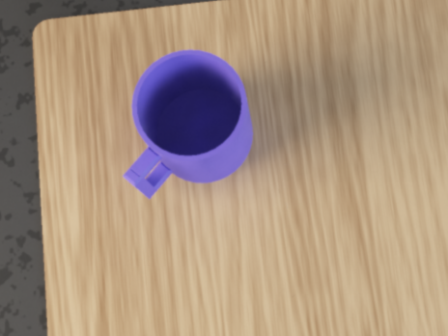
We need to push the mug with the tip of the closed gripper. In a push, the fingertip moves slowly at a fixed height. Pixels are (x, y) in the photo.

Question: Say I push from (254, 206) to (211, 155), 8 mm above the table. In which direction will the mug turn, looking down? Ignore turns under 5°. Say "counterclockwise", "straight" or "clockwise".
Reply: straight
